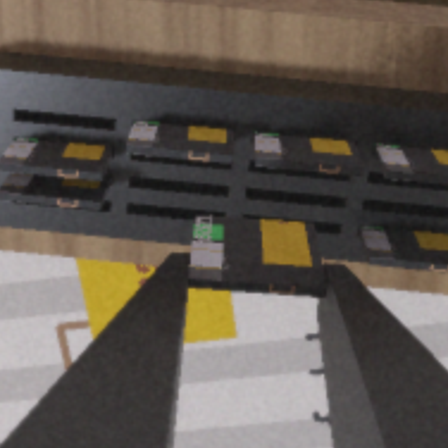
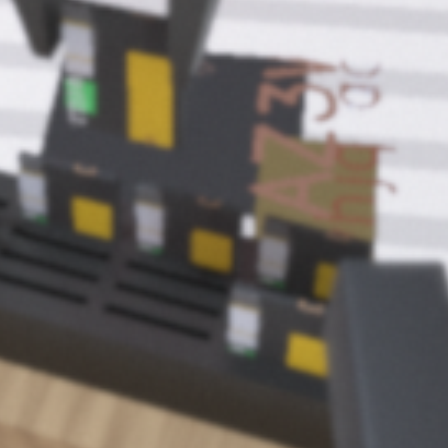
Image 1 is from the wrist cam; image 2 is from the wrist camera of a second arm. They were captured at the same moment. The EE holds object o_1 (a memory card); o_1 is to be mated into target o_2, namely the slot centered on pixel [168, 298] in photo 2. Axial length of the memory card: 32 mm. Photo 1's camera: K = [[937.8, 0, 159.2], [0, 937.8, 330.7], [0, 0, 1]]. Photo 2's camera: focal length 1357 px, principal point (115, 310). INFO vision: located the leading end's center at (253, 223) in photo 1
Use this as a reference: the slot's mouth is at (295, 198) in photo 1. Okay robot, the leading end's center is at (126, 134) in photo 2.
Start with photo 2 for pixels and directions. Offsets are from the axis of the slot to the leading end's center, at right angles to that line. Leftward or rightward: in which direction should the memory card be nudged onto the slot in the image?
Rightward
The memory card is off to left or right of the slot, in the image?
Left
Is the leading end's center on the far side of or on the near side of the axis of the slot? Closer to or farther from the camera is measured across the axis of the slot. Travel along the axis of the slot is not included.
Far side
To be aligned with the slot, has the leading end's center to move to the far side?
No
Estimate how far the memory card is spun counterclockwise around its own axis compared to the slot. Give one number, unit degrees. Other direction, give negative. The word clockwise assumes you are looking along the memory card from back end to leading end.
2
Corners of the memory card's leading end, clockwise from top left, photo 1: (195, 214), (313, 222), (312, 232), (194, 224)
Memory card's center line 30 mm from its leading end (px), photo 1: (256, 283)
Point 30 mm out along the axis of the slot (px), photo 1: (303, 243)
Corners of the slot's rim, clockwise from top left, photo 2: (118, 280), (222, 309), (218, 317), (114, 288)
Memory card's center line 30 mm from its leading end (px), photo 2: (123, 17)
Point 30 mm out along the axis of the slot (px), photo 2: (168, 206)
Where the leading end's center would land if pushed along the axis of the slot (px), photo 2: (129, 262)
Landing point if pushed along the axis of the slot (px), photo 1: (250, 165)
